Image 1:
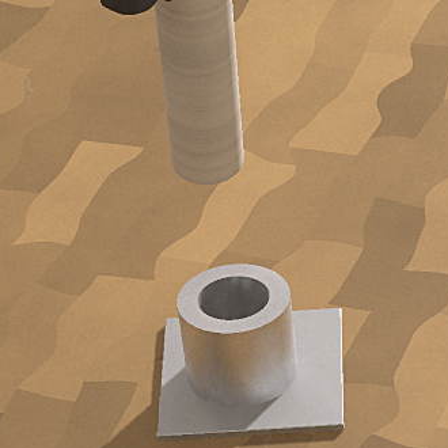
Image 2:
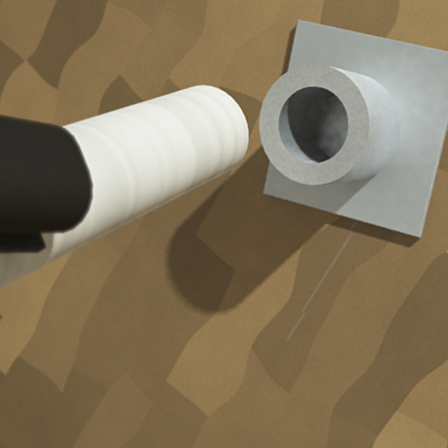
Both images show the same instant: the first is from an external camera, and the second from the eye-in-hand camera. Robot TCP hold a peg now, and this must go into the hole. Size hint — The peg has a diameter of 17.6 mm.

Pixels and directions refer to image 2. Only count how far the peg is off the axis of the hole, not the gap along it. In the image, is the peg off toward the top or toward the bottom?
Bottom
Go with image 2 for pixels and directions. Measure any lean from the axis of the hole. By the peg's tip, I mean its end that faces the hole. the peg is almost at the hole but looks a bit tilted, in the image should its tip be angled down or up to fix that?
its tip should be angled down.
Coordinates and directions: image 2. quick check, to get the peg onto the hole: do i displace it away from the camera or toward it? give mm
toward the camera, 2.2 mm
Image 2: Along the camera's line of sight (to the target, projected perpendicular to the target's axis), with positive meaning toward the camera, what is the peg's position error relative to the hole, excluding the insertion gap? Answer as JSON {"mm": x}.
{"mm": -2.2}
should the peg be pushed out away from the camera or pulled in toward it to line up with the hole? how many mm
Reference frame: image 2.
pulled in toward the camera, 2.2 mm
